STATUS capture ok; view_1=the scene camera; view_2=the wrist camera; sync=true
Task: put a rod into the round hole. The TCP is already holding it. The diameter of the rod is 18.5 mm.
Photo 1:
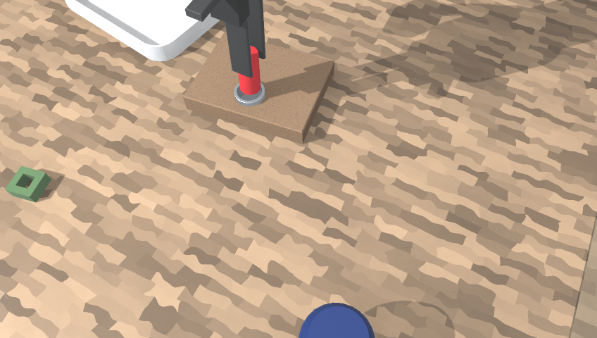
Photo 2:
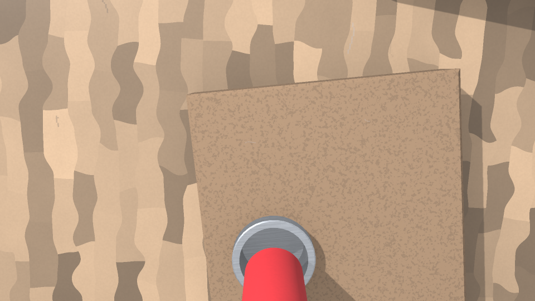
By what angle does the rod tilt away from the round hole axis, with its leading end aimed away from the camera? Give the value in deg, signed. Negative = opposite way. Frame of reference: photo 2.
-3
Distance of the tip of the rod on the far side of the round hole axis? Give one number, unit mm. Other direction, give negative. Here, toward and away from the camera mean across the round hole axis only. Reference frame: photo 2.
1.9
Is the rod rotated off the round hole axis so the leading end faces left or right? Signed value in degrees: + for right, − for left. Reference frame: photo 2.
1
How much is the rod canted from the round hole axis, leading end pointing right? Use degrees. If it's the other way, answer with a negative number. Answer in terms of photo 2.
1
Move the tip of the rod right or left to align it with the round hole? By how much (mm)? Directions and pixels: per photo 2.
right, 0.3 mm
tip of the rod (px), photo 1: [250, 86]
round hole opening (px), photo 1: [249, 90]
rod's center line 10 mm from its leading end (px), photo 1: [249, 79]
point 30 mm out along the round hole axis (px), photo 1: [245, 67]
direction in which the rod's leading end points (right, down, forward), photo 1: [-0.03, 0.48, 0.88]
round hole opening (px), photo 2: [273, 260]
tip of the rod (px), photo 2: [273, 274]
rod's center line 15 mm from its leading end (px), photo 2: [274, 299]
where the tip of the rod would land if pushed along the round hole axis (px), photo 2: [273, 266]
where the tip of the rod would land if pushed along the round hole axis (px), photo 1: [251, 91]
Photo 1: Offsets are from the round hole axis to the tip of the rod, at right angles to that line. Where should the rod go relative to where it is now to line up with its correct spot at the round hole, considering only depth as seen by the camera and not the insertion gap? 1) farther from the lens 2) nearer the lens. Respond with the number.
1
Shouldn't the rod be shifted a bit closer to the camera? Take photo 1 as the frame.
No
